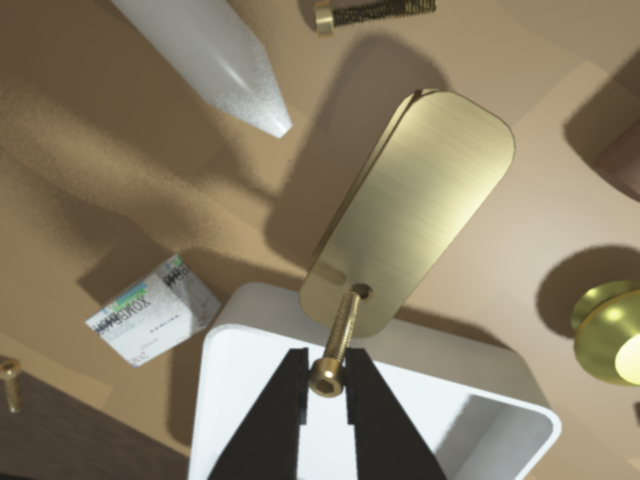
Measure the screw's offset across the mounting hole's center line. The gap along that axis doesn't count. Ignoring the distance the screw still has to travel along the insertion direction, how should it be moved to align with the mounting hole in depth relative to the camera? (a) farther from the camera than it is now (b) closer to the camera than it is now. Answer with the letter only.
a
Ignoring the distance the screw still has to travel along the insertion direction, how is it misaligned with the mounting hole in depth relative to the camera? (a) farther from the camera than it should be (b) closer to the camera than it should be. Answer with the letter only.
b
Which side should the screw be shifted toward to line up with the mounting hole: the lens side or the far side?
the far side
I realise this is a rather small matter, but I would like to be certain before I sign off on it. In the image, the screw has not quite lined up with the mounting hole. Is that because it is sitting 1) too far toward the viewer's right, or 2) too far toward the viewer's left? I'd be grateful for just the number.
2
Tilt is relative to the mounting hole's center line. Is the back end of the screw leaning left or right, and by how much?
Left, 8°
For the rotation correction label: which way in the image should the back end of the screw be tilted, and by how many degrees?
Right, 8°
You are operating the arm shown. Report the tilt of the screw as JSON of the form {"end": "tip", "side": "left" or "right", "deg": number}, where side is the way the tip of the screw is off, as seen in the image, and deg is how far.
{"end": "tip", "side": "right", "deg": 8}
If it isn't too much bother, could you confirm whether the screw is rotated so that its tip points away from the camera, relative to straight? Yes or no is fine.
No
